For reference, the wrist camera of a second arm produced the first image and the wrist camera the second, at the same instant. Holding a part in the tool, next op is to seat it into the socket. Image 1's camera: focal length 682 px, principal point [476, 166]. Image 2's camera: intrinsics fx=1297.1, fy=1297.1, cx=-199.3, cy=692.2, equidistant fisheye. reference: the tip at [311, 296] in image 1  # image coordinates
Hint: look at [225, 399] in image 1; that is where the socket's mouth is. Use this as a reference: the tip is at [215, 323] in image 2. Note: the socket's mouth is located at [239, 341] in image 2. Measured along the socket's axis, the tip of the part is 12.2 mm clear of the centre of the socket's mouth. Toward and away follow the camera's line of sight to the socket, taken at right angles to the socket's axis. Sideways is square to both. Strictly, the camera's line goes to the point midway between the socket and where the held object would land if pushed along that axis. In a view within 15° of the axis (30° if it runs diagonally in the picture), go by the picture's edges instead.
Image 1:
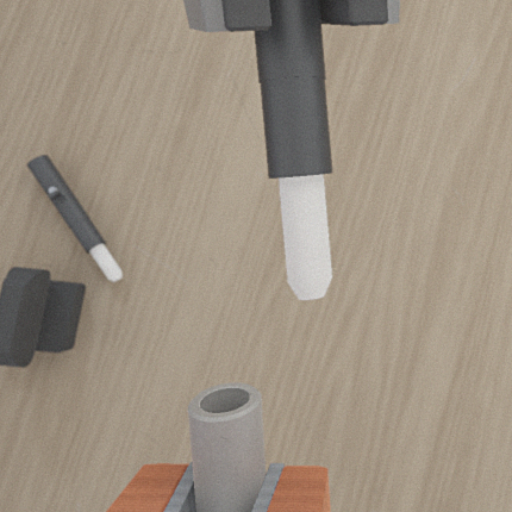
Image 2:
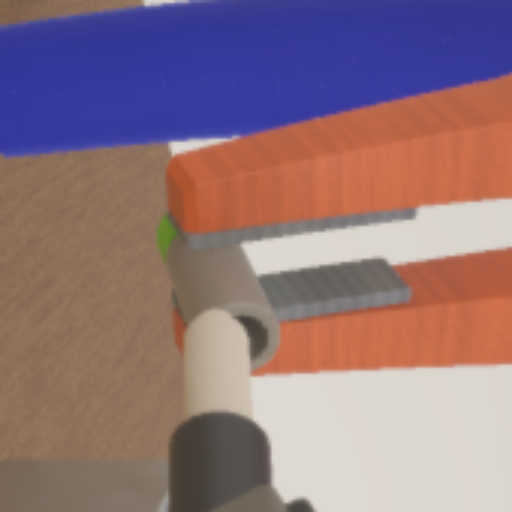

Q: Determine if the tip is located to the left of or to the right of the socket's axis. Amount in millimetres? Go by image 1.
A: Right, 11.7 mm
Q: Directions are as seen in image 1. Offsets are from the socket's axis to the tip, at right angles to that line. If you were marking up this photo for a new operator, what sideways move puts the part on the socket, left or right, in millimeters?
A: Left, 11.7 mm
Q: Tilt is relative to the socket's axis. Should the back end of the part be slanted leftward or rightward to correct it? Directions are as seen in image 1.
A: It should be slanted rightward.
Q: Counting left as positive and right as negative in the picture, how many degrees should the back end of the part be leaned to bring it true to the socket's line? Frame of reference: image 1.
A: -2°
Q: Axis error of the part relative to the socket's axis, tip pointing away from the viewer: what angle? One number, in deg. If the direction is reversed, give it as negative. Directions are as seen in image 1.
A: -12
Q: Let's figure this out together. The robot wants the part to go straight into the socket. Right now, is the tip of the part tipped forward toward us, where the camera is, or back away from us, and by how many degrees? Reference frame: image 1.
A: Forward toward us, 12 degrees.
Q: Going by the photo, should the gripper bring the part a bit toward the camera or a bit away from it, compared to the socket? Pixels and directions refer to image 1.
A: A bit toward the camera, 1.6 mm.
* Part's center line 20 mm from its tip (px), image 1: [298, 148]
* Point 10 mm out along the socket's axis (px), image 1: [220, 328]
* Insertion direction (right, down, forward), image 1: [-0.01, 0.98, 0.21]
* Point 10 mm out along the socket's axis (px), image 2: [262, 398]
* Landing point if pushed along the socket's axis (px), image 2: [188, 257]
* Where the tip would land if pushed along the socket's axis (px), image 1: [314, 379]
